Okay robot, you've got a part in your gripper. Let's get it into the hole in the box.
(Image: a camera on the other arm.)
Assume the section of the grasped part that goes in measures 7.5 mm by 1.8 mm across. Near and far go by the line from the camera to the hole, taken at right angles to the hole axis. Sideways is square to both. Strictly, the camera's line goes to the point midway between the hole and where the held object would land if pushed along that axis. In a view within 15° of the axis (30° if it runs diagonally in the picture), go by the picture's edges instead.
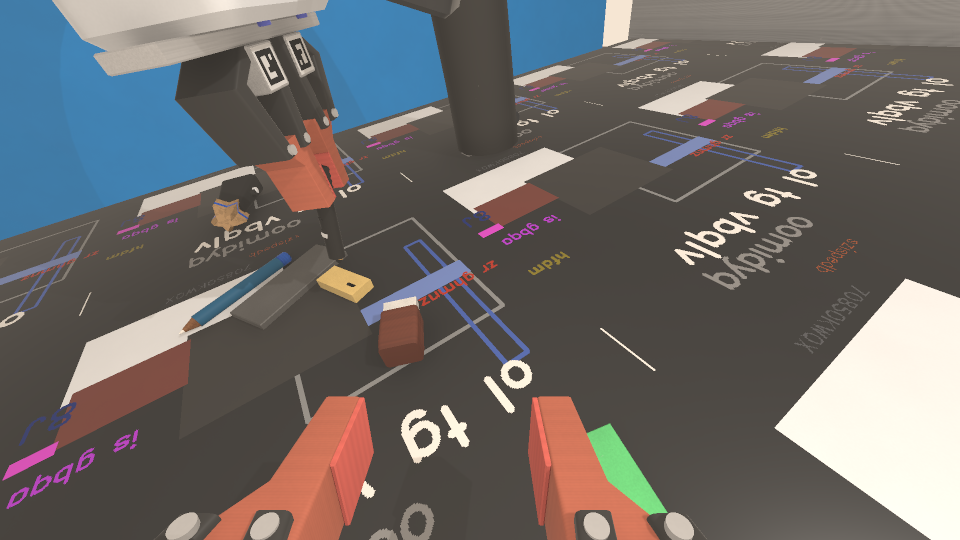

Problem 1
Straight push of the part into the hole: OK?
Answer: No. Tilt the part's back end 12° to the left, pivoting on its bottom. Shift the part 4 mm further from the camera. Then push it straight in.
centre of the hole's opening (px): [350, 284]
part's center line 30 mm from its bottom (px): [328, 220]
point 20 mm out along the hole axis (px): [339, 263]
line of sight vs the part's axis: 60°
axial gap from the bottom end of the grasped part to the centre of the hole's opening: 24 mm
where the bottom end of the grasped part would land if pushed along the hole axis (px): [352, 288]
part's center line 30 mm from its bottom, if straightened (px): [317, 224]
